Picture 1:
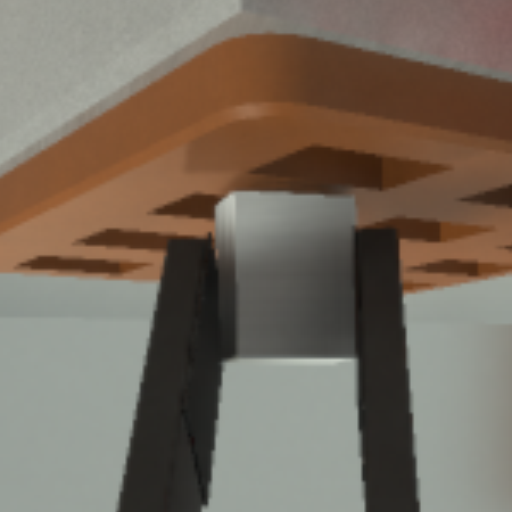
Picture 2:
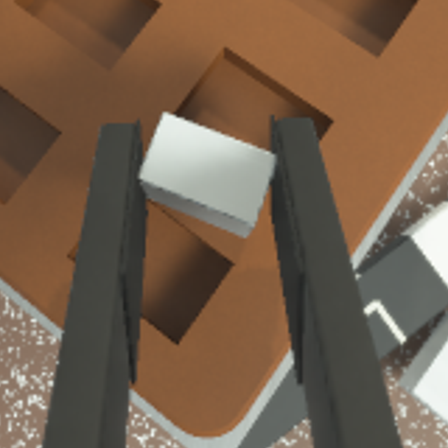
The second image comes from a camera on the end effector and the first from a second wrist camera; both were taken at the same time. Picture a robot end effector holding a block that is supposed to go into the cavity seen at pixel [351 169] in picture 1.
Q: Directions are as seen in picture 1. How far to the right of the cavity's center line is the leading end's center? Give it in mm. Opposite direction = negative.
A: -10.1
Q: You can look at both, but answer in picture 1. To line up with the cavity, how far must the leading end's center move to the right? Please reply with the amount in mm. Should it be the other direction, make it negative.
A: 10.1
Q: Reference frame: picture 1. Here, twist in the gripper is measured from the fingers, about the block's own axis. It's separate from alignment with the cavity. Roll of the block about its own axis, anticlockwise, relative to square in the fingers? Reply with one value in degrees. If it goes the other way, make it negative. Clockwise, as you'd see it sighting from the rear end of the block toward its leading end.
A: -23.1
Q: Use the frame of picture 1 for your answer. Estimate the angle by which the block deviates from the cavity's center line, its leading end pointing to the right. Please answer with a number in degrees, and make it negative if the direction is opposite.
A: 0.0
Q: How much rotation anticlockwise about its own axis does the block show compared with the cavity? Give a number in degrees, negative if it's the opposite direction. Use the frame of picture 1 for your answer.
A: 15.0
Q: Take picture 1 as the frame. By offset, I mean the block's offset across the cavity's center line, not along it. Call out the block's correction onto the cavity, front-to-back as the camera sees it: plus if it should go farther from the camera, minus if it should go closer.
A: -13.0 mm
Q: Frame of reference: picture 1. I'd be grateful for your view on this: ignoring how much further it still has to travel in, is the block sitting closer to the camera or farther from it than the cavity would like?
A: farther
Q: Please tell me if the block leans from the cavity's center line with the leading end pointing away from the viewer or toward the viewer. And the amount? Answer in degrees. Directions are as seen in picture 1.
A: 0.0 degrees
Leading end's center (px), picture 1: [284, 199]
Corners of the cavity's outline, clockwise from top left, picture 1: [245, 172], [313, 144], [457, 167], [382, 190]
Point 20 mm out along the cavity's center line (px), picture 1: [355, 307]
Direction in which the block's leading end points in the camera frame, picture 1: [-0.03, -0.99, 0.12]
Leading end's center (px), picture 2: [206, 188]
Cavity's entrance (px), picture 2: [149, 259]
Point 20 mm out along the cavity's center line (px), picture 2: [142, 254]
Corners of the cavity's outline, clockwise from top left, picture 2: [123, 179], [234, 263], [177, 345], [66, 256]
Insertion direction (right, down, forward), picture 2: [0.09, 0.31, 0.95]
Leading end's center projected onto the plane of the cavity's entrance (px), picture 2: [206, 189]
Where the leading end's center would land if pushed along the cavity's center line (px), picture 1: [284, 191]
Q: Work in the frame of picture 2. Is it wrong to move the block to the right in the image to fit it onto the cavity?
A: Yes
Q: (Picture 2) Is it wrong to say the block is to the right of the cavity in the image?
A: No
